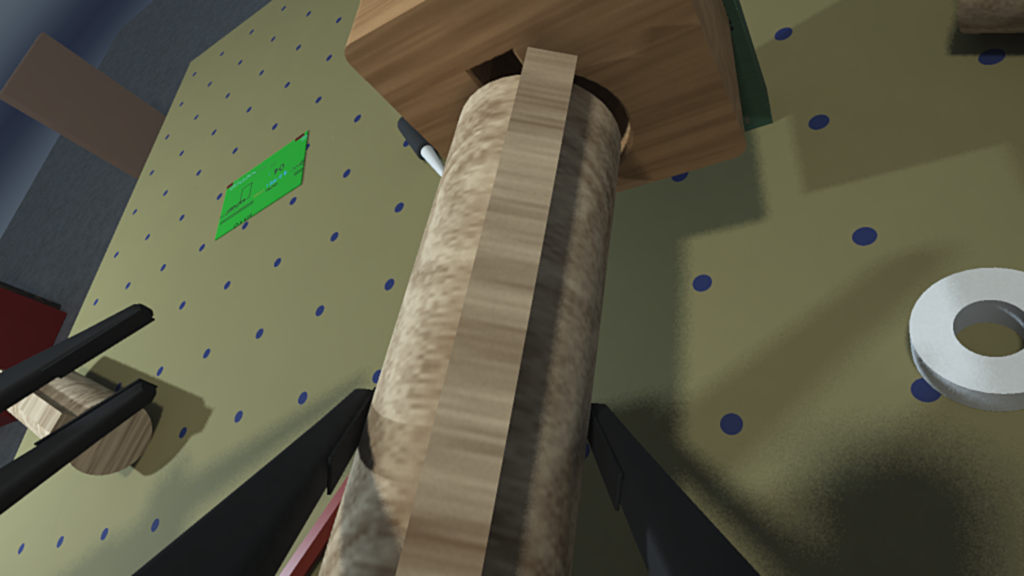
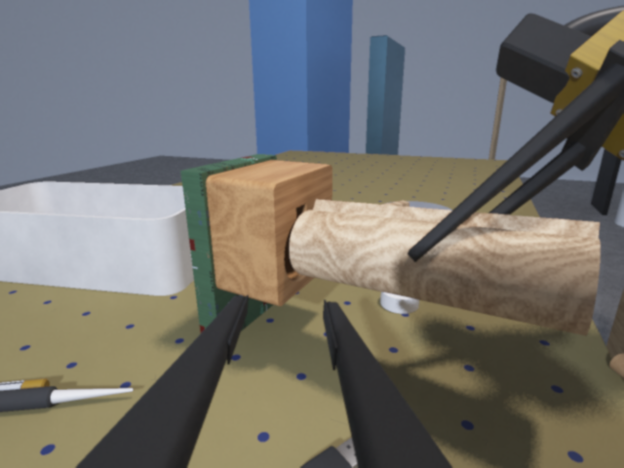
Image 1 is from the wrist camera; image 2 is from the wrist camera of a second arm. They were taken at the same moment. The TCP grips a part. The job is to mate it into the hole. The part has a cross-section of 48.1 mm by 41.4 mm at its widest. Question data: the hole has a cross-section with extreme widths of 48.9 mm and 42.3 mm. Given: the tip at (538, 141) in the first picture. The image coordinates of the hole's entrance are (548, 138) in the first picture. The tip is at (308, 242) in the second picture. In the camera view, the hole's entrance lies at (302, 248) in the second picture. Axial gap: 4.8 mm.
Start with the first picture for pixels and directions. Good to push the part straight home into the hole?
No. Swing the part's rear end 5° right, pivoting on its tip. Roll it 36° counterclockwise, as seen from its rear end. Move the part 2.5 mm right and 3.8 mm farther from the camera. Then slide it straight in.
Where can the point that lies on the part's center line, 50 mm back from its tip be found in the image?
(502, 313)
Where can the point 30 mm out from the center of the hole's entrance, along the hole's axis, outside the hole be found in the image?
(542, 232)
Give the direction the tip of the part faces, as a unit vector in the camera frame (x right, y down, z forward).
[0.18, -0.86, 0.49]
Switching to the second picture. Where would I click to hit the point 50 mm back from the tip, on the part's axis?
(383, 254)
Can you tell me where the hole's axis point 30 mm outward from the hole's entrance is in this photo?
(345, 256)
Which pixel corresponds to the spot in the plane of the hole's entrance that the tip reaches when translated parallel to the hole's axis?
(302, 241)
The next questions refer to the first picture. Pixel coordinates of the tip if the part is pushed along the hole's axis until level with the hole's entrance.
(540, 127)
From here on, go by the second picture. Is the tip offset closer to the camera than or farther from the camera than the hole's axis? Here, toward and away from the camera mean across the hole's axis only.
Closer
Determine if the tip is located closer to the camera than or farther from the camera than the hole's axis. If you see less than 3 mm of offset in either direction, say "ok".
ok
